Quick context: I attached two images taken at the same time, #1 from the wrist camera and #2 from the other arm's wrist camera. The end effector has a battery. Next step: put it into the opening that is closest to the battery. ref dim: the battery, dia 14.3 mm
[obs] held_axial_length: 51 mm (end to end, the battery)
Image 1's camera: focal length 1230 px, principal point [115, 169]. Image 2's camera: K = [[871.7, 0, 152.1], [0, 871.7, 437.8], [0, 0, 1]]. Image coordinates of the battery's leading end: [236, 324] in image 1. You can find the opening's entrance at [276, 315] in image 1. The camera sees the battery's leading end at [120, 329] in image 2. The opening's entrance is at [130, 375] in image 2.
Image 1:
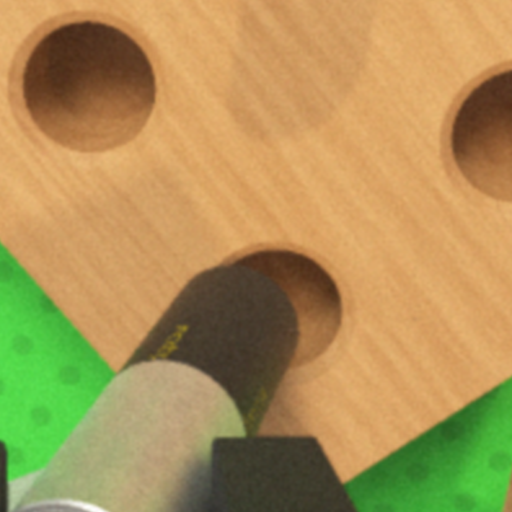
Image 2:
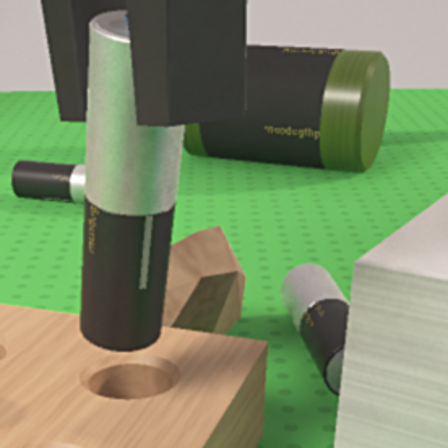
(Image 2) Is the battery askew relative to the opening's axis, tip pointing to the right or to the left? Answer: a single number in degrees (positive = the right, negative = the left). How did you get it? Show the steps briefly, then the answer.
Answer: Tip at [120, 329]
30 mm back along its center line: [132, 164]
If it were straight, that would be at [113, 152]
The difference has a component of 18.1 px to the right
At about 6.51 px/mm, that's 18.1 / 6.51 = 2.8 mm
Its rear end leans asin(2.8 / 30) = 5° that way, so its tip points to the left
So: -5
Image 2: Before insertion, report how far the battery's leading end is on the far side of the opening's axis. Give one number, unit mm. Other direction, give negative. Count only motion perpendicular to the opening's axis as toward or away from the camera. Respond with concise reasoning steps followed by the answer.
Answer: Image 2: tip at [120, 329], opening at [130, 375]
Image 1: tip at [236, 324], opening at [276, 315]
Let g be the gap along the axis, d the offset away from image 2's camera, and s the offset to the right in image 2
s ≈ -1.4 mm
In image 2 it looks 7.9 mm out along the axis: 0.89 g + 0.46 d = 7.9
In image 1 it looks -4.3 mm across the axis (right is positive): 0.89 d - 0.46 s = -4.3
Solving: g = 11.7 mm, d = -5.6 mm
So: -5.6
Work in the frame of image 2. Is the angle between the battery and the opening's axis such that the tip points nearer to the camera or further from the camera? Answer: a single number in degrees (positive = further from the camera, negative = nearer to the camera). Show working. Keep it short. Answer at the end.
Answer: If it were straight, the battery would be seen about 66° from end-on
It's seen about 56° from end-on
Its rear end leans 66 - 56 = 10° nearer to the camera, so its tip points further from the camera
So: +10
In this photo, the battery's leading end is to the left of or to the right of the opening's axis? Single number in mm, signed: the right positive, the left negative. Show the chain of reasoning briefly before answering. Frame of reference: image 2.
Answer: Tip at [120, 329], opening at [130, 375]
Gap along the axis ≈ 11.8 mm
Pushed straight in, it lands at [122, 389]
Its miss has a component of 7.9 px to the left
Scale that way ≈ 5.45 px/mm
Offset = 7.9 / 5.45 = 1.4 mm
So: -1.4
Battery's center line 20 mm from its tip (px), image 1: [186, 405]
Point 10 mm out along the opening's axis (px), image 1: [275, 351]
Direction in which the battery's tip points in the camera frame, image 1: [0.33, -0.28, 0.90]
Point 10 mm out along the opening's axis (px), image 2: [128, 325]
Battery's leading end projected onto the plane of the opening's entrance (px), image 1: [240, 284]
